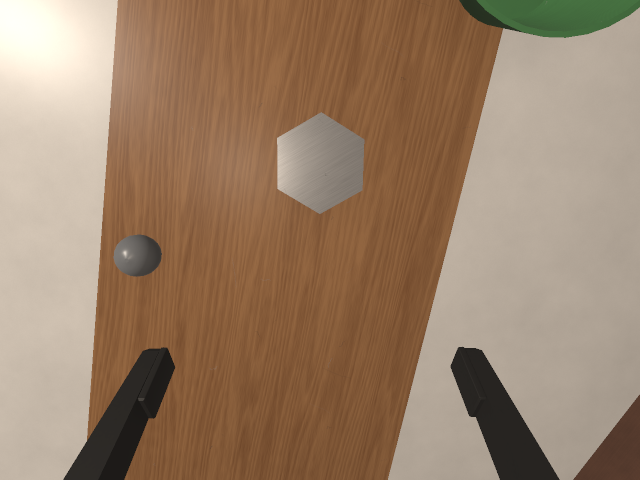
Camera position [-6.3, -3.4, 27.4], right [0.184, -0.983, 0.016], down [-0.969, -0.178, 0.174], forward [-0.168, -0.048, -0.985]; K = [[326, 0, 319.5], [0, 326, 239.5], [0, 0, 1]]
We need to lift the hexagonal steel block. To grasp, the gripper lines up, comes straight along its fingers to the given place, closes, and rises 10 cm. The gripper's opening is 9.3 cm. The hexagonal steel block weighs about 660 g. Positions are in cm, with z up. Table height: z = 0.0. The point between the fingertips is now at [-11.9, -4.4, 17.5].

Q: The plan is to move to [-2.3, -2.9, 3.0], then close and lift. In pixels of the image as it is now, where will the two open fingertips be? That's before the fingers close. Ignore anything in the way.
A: [252, 124] and [382, 126]

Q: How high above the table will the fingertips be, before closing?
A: 3.0 cm

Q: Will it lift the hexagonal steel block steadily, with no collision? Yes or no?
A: No
